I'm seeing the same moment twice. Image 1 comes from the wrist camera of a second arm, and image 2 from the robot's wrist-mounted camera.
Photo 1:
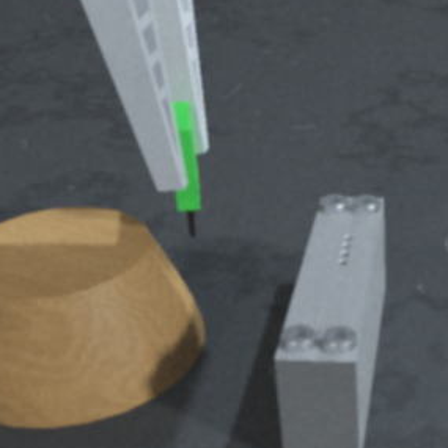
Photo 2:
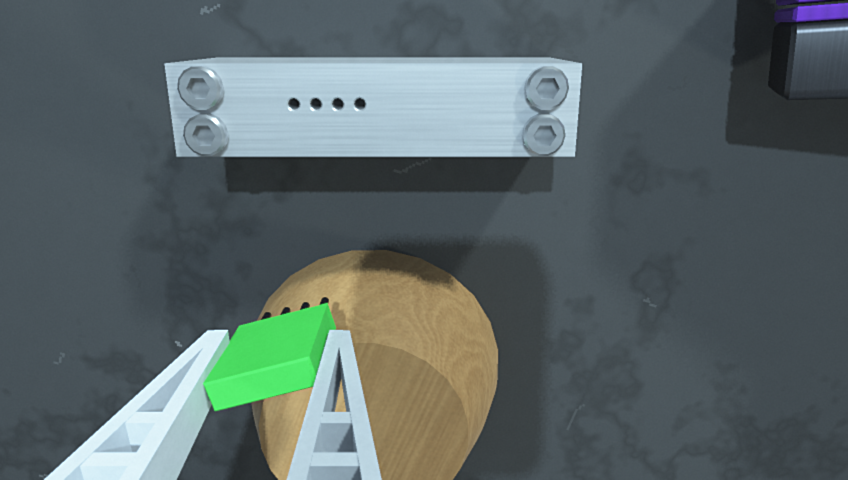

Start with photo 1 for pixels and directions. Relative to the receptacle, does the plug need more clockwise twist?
Yes.
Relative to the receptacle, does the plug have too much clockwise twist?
No.
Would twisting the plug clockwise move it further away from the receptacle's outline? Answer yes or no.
No
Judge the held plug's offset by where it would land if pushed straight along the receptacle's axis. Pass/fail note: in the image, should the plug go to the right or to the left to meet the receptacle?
To the right
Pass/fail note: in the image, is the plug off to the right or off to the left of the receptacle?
Off to the left
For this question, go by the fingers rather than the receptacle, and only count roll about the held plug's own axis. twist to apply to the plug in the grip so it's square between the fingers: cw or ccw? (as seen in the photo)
cw
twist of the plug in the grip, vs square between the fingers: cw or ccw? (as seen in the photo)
ccw
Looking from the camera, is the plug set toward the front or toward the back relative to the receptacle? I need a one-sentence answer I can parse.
It is set toward the back.
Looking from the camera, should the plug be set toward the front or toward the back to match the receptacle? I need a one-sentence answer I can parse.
It should be set toward the front.
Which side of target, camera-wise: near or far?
Far.
